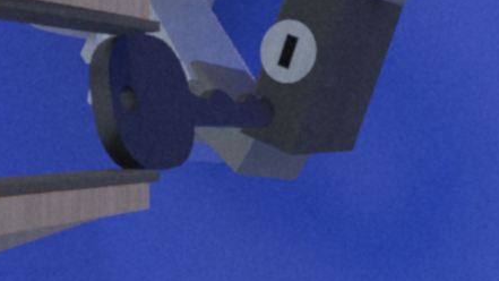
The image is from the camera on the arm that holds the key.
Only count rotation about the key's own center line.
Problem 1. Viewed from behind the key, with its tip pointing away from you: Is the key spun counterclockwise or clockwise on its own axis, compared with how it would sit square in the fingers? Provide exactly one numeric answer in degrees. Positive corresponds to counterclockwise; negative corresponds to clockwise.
11
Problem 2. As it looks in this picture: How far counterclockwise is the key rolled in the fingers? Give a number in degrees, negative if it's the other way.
11
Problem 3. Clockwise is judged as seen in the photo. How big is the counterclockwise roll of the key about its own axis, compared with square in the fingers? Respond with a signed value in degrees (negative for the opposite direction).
11
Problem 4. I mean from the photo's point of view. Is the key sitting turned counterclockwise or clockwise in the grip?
counterclockwise
